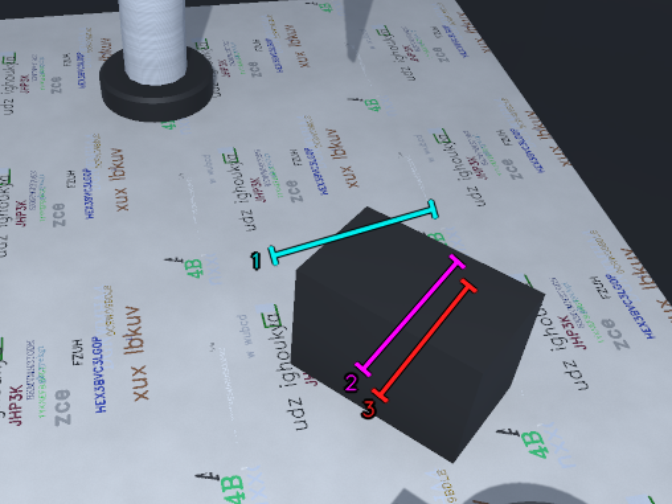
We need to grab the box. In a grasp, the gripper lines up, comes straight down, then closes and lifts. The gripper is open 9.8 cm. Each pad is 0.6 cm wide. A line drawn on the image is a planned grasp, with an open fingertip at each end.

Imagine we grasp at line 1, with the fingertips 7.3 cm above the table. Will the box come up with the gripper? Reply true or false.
false
